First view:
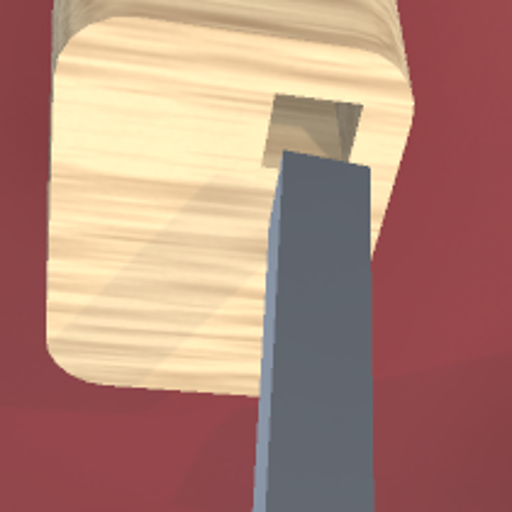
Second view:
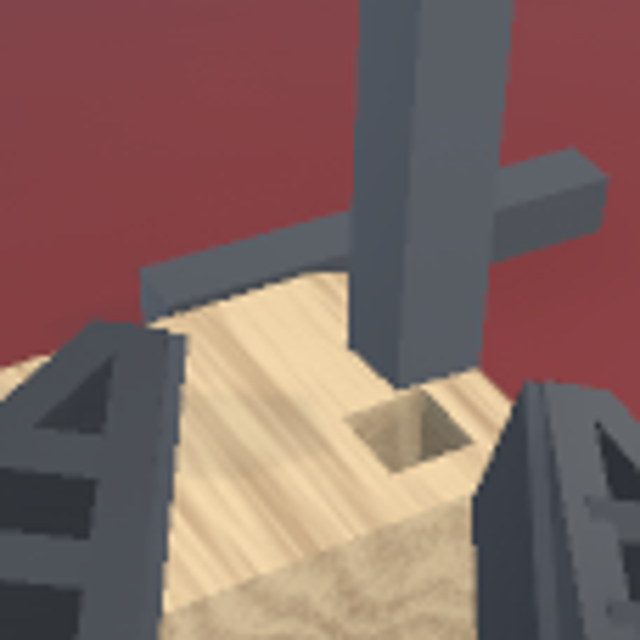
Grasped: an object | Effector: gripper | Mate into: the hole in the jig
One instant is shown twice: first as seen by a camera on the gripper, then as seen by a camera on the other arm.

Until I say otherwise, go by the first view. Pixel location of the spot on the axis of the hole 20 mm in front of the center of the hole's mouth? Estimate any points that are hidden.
(328, 281)
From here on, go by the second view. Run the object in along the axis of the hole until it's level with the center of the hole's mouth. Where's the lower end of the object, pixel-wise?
(408, 430)
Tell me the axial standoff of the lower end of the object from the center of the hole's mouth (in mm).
8
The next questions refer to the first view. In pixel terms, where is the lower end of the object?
(318, 195)
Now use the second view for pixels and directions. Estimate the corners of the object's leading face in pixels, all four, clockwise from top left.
(346, 346), (427, 326), (479, 368), (396, 391)
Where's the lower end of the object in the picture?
(412, 357)
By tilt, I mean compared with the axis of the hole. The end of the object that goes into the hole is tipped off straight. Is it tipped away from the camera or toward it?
toward
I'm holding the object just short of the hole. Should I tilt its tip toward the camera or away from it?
Away from the camera.
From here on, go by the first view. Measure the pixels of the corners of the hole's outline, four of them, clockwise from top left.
(275, 93), (363, 104), (344, 176), (260, 167)
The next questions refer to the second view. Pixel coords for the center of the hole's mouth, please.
(408, 430)
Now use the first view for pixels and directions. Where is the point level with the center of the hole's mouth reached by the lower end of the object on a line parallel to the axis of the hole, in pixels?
(311, 136)
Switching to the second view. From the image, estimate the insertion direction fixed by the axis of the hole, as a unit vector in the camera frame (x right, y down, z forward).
[-0.05, 0.72, 0.69]
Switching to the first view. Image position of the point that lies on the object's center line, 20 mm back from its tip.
(315, 332)
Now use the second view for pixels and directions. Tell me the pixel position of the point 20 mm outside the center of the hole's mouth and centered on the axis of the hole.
(419, 248)
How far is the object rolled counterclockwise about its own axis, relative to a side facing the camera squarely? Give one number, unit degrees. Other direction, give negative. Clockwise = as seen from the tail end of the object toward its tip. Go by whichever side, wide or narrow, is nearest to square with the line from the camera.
34
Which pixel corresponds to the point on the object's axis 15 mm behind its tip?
(423, 200)
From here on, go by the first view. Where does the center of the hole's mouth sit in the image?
(311, 136)
